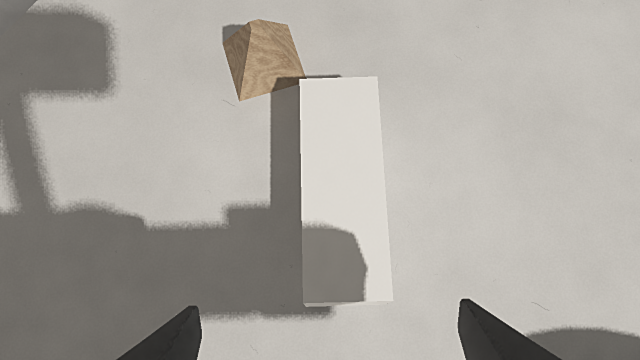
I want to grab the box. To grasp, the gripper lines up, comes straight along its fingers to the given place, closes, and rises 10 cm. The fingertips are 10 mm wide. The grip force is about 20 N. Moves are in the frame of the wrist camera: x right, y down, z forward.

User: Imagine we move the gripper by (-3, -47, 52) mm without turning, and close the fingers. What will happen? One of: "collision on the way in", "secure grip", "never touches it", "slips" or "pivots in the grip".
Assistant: never touches it

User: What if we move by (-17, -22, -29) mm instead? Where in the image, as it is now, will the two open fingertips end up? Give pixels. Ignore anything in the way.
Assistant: (85, 254) and (418, 245)

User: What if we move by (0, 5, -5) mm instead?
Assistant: (195, 346) and (464, 339)
